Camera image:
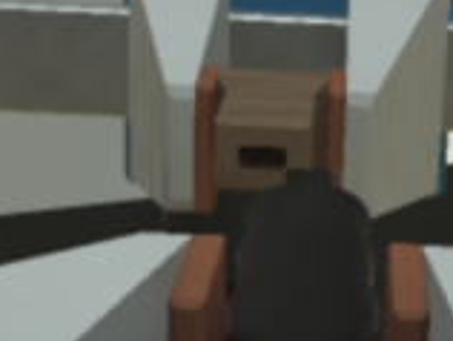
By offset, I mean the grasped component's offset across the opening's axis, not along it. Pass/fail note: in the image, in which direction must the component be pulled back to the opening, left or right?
Left
